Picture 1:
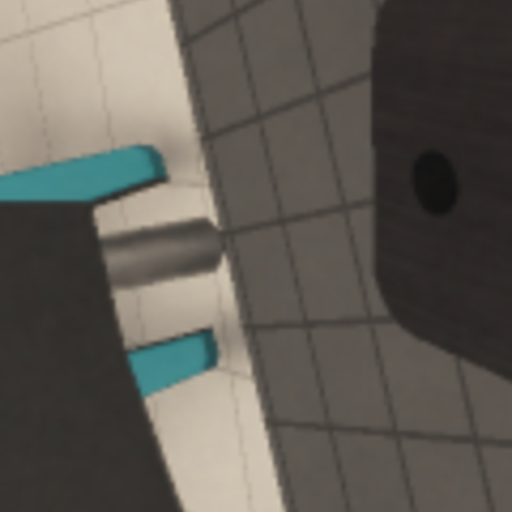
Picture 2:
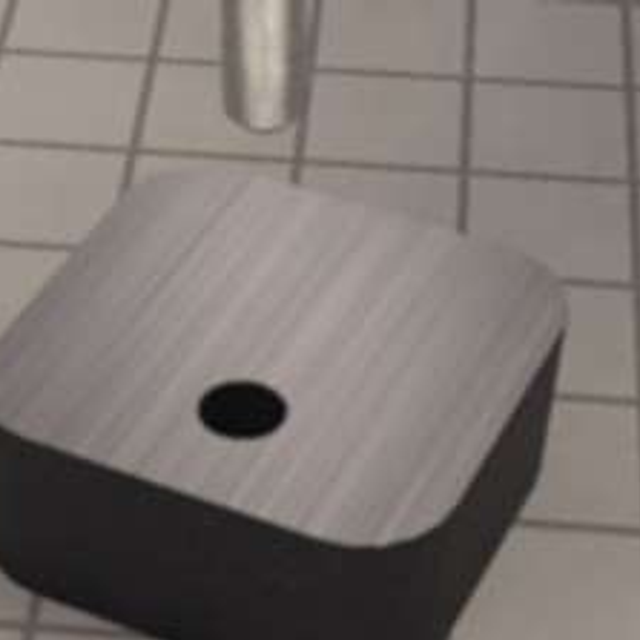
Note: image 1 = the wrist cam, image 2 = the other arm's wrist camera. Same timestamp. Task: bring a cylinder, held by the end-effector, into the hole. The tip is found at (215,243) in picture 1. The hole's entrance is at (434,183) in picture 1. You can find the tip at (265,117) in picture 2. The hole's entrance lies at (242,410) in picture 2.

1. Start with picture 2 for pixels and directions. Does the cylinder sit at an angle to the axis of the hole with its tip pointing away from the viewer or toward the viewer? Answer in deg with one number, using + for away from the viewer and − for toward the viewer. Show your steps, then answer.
If it were straight, the cylinder would be seen about 56° from end-on
It's seen about 57° from end-on
Its tail end leans 57 - 56 = 1° away from the viewer, so its tip points toward the viewer
Answer: -1
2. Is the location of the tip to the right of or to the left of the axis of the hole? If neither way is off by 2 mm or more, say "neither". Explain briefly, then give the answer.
Tip at (265,117), hole at (242,410)
Gap along the axis ≈ 26.5 mm
Pushed straight in, it lands at (253,414)
Its miss has a component of 11.4 px to the right
Scale that way ≈ 12.98 px/mm
Offset = 11.4 / 12.98 = 0.9 mm
Answer: neither
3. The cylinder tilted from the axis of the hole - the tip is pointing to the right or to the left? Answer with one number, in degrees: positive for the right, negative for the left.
2
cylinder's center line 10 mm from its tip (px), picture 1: (125,260)
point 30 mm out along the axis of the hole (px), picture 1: (184,241)
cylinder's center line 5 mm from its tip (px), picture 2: (264,52)
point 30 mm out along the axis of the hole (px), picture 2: (253,69)
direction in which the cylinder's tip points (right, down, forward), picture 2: [0.05, 0.67, 0.74]
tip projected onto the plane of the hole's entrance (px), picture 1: (434,192)
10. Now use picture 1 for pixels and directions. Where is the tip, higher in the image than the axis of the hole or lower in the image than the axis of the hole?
lower
